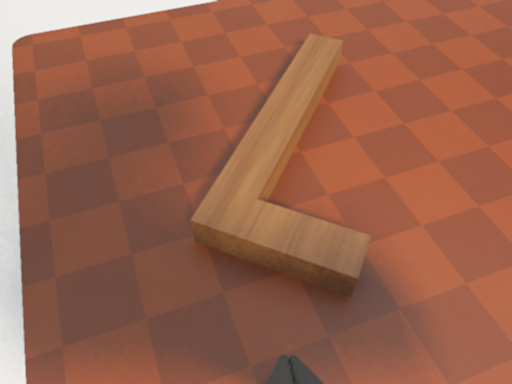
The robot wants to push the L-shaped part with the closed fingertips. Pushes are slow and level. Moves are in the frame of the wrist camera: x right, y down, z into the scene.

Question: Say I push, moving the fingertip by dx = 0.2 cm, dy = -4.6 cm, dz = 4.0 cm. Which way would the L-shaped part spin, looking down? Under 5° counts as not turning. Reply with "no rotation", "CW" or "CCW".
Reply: no rotation
